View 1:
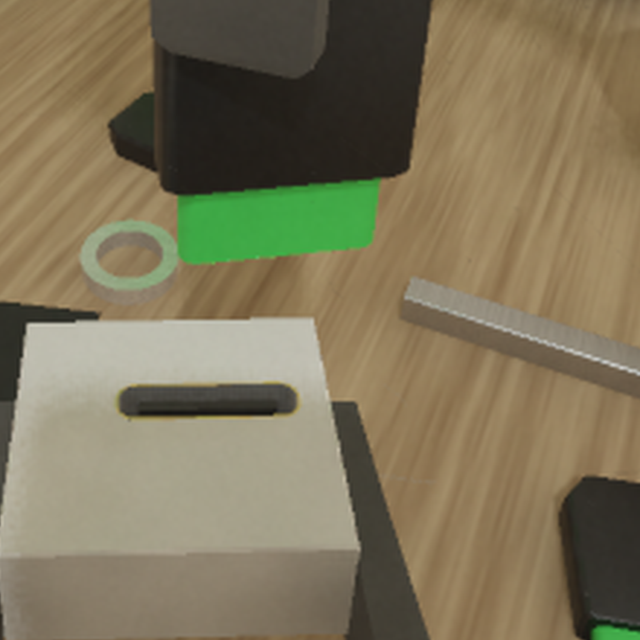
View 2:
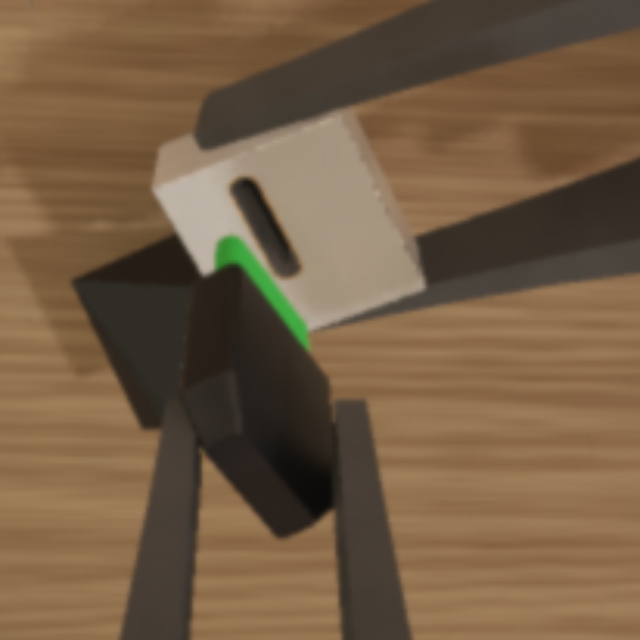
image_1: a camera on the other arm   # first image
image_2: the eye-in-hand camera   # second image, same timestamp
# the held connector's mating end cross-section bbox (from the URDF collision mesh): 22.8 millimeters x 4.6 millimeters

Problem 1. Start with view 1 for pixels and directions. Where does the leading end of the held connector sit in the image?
[275, 244]
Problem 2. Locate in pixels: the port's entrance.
[207, 400]
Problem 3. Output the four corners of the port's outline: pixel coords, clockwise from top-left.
[118, 386], [294, 383], [300, 415], [117, 418]
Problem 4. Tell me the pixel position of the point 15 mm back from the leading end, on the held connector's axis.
[282, 134]
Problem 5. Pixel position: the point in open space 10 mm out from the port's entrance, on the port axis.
[209, 343]
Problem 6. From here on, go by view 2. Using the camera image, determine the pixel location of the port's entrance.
[266, 228]
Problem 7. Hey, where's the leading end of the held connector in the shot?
[262, 288]
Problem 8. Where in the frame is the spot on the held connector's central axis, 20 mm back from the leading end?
[261, 375]
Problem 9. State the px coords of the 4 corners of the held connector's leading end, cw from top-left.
[210, 243], [236, 230], [312, 331], [287, 343]
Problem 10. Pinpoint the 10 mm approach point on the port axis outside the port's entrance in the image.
[265, 260]
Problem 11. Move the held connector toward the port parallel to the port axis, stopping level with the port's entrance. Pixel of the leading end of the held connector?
[263, 193]
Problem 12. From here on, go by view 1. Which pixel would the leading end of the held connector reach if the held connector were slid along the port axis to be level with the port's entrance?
[264, 416]
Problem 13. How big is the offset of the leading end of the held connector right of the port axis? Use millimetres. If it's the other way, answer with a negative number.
+7.4
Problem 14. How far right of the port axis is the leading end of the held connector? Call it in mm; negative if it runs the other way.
+7.4
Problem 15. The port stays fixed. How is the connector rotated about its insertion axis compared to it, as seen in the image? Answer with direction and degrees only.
counterclockwise 7.1 degrees
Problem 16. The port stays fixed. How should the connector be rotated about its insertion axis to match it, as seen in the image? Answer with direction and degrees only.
clockwise 7.1 degrees
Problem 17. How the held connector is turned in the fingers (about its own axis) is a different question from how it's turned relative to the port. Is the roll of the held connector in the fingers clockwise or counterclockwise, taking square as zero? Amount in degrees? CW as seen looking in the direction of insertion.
32.0° counterclockwise
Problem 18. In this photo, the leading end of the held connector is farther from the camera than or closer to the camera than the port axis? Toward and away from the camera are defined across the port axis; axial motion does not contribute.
closer
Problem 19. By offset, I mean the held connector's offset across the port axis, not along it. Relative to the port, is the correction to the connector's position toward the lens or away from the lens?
Away from the lens
